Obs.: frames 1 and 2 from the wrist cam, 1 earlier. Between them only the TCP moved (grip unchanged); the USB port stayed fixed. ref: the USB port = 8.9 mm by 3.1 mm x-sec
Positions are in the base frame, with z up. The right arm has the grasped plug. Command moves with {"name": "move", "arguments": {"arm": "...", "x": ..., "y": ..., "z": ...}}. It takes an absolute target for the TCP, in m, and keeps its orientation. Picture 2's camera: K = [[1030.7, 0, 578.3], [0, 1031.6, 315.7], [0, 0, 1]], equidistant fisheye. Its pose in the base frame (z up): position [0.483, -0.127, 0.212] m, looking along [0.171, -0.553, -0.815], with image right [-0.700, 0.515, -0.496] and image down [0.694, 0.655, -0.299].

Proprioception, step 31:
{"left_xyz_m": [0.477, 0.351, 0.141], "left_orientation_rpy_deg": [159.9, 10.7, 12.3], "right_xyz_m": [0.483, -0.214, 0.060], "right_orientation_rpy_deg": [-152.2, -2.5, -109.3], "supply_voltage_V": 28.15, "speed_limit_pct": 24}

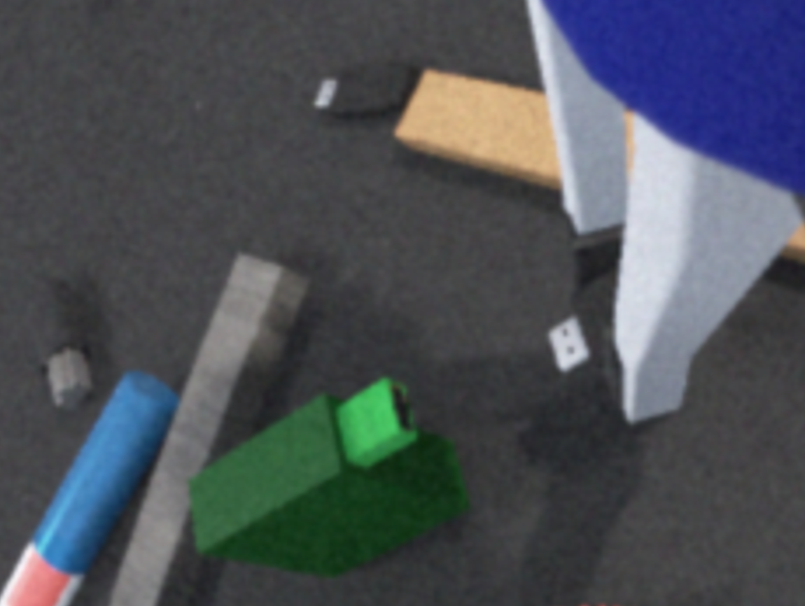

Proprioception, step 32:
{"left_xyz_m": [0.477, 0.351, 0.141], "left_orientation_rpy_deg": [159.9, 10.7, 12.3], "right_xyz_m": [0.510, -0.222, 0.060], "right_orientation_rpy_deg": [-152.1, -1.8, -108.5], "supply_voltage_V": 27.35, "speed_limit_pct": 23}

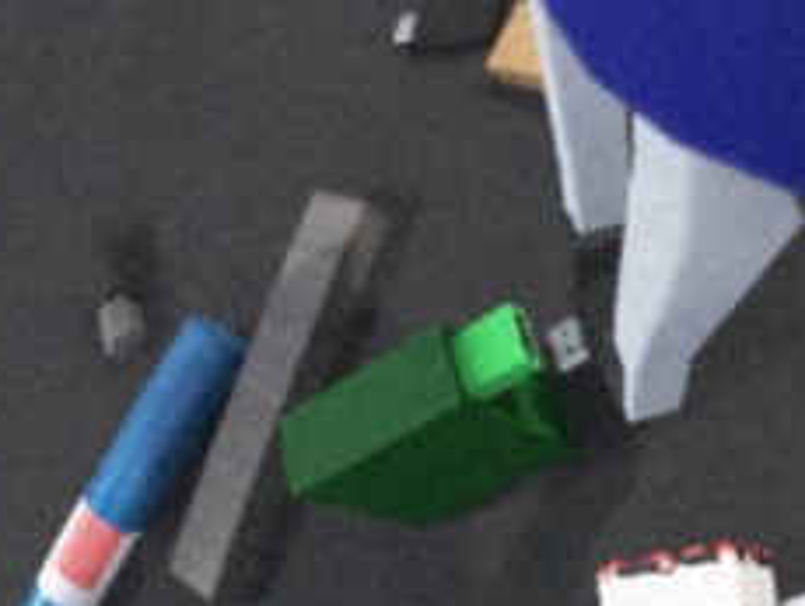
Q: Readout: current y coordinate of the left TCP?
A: 0.351
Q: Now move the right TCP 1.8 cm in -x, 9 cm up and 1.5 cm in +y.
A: {"name": "move", "arguments": {"arm": "right", "x": 0.492, "y": -0.207, "z": 0.150}}
